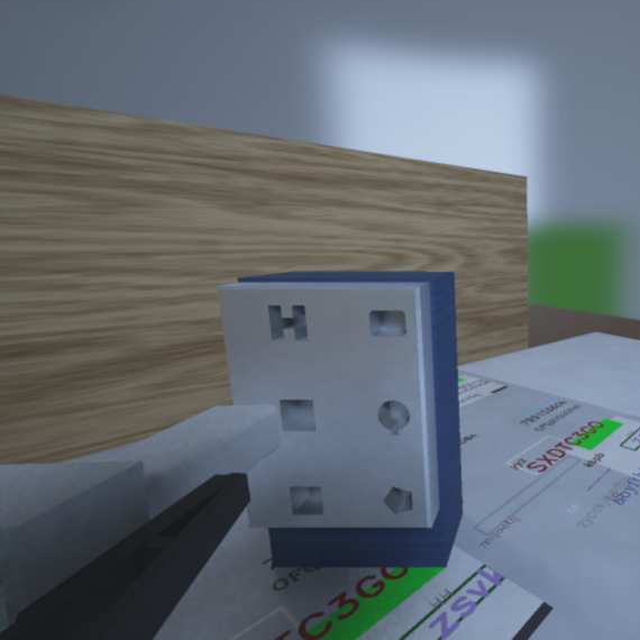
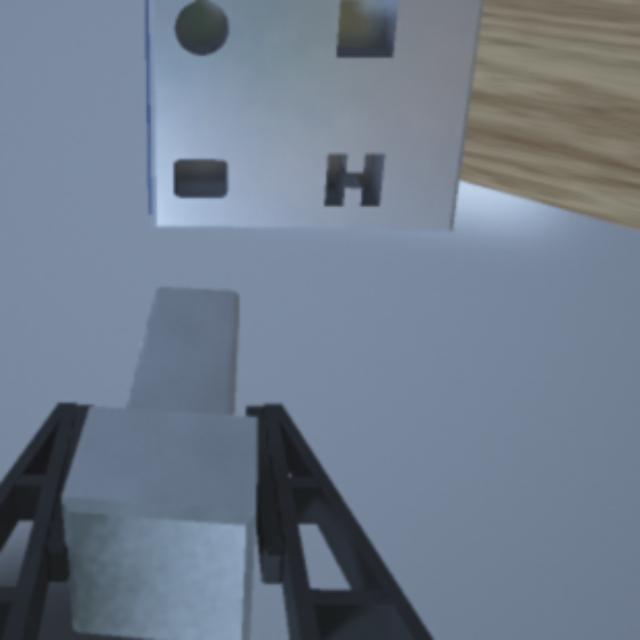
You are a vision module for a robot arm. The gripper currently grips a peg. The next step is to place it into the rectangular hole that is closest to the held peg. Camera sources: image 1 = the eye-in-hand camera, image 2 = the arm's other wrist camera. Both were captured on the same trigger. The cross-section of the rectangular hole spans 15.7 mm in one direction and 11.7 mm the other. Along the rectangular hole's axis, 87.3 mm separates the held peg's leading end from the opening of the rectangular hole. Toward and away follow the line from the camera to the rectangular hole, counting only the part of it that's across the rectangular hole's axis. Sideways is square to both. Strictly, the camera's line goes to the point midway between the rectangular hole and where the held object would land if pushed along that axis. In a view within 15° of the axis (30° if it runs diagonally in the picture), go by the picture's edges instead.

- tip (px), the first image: (246, 427)
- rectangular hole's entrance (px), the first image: (387, 323)
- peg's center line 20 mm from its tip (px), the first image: (174, 471)
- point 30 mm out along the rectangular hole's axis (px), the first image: (356, 339)
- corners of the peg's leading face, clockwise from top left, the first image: (210, 405), (278, 404), (281, 449), (214, 451)
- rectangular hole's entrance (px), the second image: (200, 178)
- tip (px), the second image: (196, 314)
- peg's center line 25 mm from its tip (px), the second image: (182, 411)
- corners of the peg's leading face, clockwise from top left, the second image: (153, 285), (240, 289), (238, 343), (155, 338)
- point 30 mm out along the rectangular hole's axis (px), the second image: (199, 220)
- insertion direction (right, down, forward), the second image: [0.03, -0.35, 0.94]
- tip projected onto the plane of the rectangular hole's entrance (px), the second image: (200, 155)
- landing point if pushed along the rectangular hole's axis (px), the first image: (389, 339)
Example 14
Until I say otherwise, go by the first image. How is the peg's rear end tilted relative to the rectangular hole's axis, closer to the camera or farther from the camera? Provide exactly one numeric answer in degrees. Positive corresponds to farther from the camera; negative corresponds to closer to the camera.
-5
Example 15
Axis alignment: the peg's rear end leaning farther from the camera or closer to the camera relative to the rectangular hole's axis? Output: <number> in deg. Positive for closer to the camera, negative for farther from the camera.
5
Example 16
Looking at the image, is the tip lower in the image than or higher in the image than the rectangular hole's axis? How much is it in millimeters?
6.2 mm lower
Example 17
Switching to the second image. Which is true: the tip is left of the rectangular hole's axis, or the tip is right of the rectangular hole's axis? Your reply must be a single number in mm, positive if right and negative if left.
-0.2
